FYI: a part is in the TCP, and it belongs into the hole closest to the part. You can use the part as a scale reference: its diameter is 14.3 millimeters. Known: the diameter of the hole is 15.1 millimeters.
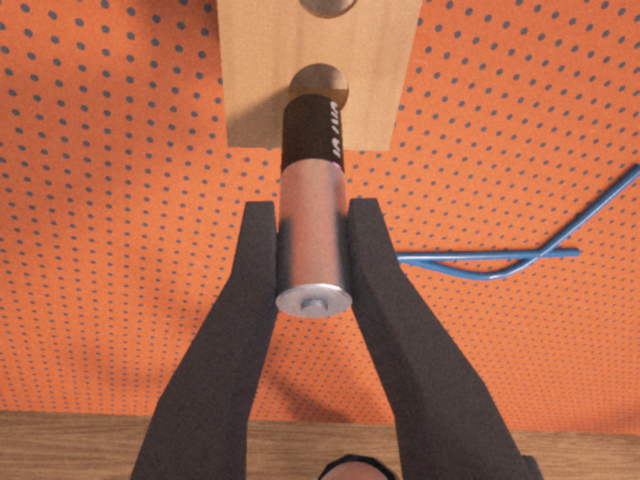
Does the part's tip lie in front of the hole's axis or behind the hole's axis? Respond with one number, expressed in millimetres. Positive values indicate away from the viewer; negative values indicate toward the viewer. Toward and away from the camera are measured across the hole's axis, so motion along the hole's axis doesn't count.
3

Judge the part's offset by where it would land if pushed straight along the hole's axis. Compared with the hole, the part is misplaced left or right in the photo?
Left

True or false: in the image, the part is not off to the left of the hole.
False

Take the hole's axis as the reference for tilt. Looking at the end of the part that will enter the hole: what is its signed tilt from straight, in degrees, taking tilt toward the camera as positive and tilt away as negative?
11.8°

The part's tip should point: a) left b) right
a

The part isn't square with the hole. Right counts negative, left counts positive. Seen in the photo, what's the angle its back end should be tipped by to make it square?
-6.3°
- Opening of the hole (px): (318, 93)
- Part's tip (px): (312, 116)
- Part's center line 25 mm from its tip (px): (312, 196)
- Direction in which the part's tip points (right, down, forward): [-0.02, -0.84, 0.55]
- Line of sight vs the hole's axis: 26.2°
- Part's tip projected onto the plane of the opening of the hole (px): (310, 107)
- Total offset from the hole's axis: 4 mm
